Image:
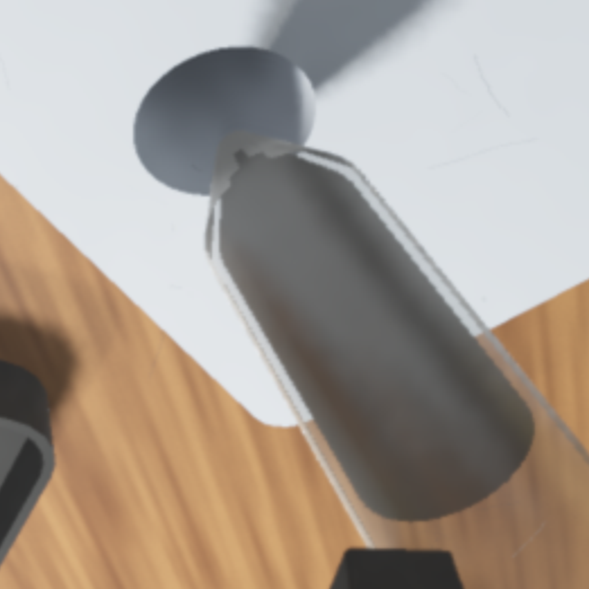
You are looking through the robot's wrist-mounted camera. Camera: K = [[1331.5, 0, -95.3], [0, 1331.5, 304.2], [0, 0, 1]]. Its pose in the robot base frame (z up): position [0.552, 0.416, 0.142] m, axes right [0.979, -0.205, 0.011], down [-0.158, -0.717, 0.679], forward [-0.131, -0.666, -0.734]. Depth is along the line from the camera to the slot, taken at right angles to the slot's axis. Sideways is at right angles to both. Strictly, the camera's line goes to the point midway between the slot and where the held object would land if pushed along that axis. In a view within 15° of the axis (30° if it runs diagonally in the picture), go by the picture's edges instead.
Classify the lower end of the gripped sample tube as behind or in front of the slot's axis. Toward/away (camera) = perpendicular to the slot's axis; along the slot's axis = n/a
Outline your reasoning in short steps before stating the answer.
Leading end at [235, 148], slot at [223, 124]
Gap along the axis ≈ 1.9 mm
Pushed straight in, it lands at [233, 139]
Its miss has a component of 17.5 px away from the viewer
Scale that way ≈ 5.8 px/mm
Offset = 17.5 / 5.8 = 3.0 mm
Answer: behind
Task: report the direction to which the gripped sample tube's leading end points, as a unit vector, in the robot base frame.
[-0.15, -0.08, -0.99]
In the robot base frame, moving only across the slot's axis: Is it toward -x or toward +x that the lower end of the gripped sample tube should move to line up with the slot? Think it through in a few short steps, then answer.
Move to the right ≈ -0.5 mm, along [0.98, 0.20, 0.00]
Move away from the viewer ≈ -3.0 mm, along [0.20, -0.98, 0.00]
x: -0.5 × 0.98 + -3.0 × 0.2 = -1.1 mm
Answer: -x
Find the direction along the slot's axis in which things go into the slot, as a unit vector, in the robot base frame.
[0.00, 0.00, -1.00]
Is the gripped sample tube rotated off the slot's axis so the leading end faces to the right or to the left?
left
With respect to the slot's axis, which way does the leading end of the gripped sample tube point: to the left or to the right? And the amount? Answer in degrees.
left, 9°
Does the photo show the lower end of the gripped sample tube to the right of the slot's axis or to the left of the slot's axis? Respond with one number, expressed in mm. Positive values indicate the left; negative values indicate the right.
-0.5
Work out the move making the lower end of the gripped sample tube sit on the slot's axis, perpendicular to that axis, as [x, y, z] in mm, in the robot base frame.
[-1.1, 2.9, 0.0]
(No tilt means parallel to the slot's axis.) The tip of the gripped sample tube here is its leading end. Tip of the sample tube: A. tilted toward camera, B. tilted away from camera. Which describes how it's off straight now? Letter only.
B
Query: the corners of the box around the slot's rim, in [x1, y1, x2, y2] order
[132, 46, 315, 195]
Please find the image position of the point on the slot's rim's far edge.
[245, 190]
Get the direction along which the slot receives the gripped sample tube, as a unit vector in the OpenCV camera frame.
[-0.01, -0.68, 0.73]
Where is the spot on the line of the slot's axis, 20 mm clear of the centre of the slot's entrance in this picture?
[253, 217]
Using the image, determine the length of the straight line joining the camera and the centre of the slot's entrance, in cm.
18.7 cm
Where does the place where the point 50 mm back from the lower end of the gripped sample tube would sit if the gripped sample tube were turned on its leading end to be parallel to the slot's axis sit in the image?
[325, 421]
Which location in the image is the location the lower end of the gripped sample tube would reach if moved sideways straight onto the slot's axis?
[226, 132]
